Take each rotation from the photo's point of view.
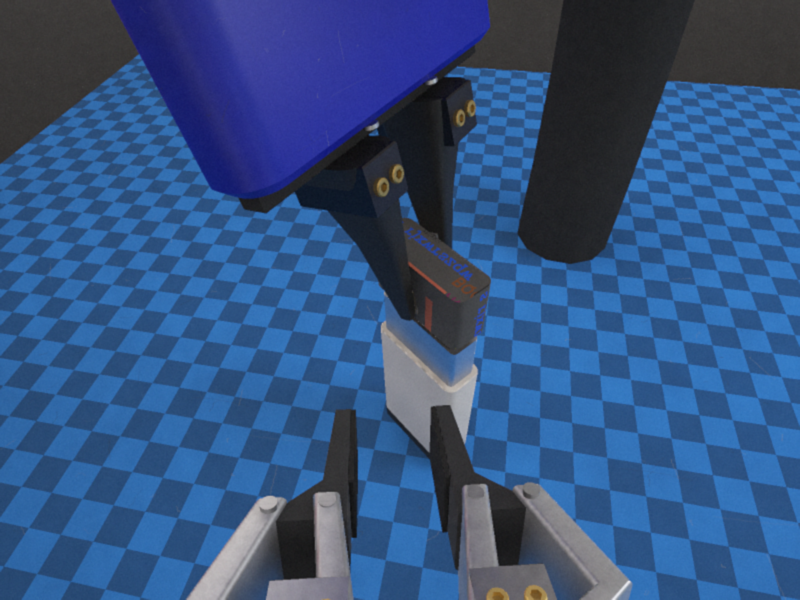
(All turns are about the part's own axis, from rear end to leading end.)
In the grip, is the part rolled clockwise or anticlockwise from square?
clockwise
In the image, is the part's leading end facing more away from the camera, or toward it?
away
